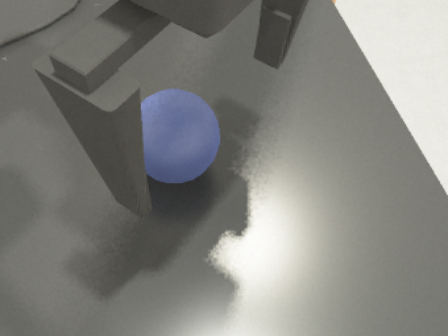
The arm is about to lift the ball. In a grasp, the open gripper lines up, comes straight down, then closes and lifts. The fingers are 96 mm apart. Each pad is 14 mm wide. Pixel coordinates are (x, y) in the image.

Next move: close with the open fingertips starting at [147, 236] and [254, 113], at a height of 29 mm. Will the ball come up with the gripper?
No.
